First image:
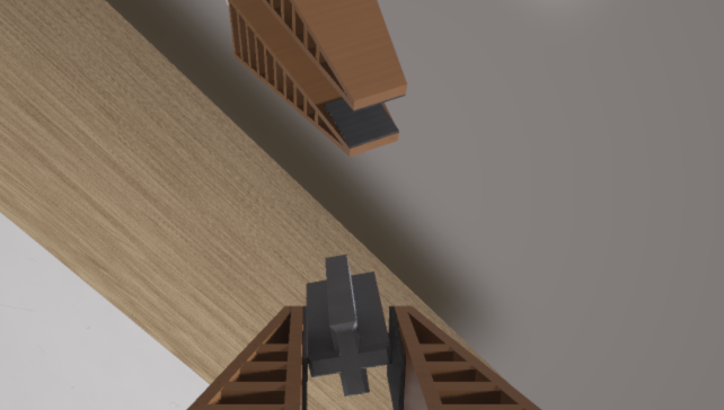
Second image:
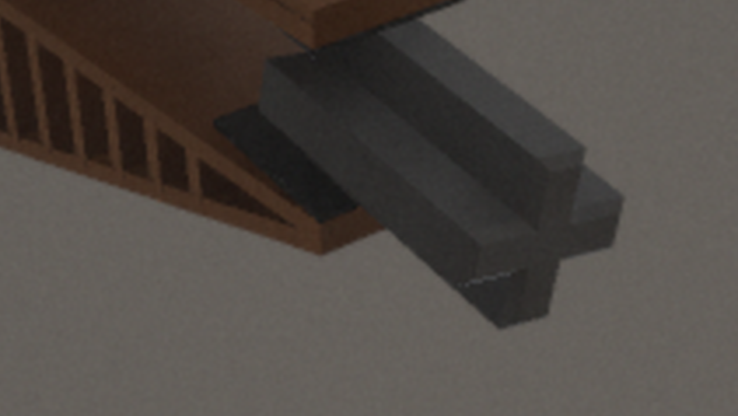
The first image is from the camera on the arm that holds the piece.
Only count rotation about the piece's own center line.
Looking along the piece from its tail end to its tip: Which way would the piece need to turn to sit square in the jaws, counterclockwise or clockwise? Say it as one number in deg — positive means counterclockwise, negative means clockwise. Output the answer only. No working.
-11

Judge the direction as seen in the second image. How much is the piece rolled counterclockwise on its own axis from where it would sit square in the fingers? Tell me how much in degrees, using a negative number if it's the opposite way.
-11

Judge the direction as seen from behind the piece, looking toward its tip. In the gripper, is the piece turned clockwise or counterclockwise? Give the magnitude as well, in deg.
11° counterclockwise

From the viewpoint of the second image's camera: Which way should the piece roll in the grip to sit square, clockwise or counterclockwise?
counterclockwise
